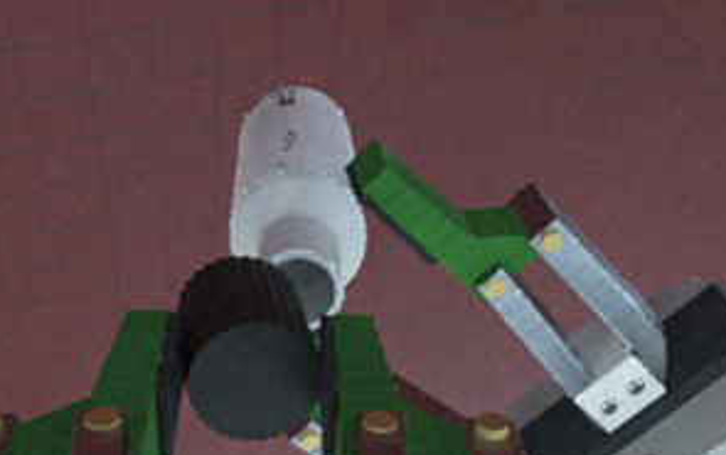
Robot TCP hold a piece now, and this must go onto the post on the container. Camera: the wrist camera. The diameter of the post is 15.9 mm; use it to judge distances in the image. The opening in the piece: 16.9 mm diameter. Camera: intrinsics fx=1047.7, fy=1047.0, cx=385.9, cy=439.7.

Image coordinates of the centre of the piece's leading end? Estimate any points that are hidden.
[238, 312]
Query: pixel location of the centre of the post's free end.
[299, 292]
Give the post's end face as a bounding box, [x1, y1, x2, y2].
[254, 251, 343, 331]
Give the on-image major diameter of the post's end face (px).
89 px
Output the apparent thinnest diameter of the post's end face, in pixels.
80 px
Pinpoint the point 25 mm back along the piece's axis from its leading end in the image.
[256, 383]
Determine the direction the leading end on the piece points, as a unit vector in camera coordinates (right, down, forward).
[-0.22, -0.54, 0.81]
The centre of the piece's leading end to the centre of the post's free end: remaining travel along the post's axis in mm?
5.0 mm
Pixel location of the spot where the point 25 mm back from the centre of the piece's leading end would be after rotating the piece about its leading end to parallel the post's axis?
[232, 385]
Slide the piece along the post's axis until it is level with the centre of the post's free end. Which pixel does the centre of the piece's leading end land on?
[239, 299]
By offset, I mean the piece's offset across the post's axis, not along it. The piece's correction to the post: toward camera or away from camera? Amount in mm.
Toward camera, 2.0 mm.
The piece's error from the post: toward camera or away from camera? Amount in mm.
Away from camera, 2.0 mm.
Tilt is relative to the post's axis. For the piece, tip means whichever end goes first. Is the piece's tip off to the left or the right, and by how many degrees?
The left, 8°
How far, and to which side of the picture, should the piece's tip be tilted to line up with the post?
8° to the right
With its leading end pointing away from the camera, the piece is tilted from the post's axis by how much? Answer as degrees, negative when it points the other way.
1
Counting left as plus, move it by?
-10.5 mm
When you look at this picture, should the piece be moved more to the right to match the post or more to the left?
right
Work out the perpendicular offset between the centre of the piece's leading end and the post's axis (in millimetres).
10.7 mm
